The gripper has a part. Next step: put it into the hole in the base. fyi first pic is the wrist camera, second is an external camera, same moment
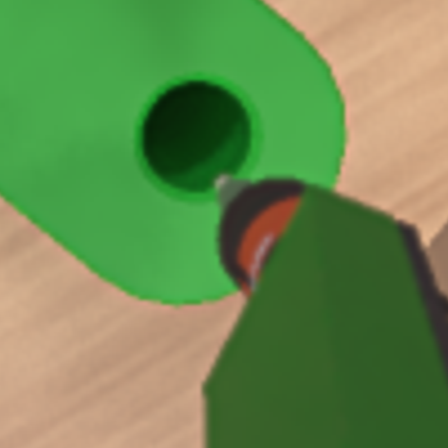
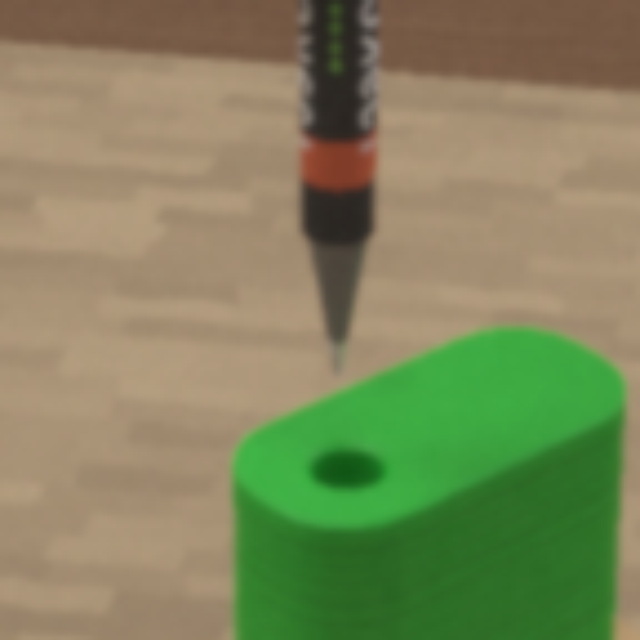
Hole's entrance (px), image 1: [198, 138]
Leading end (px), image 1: [221, 183]
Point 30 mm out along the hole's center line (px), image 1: [290, 223]
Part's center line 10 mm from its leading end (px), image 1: [251, 212]
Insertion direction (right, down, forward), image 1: [-0.11, -0.05, 0.99]
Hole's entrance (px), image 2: [347, 464]
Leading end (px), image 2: [337, 374]
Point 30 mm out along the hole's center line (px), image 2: [348, 222]
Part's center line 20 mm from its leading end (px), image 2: [338, 209]
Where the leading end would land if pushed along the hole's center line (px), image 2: [337, 461]
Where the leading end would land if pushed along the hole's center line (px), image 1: [191, 154]
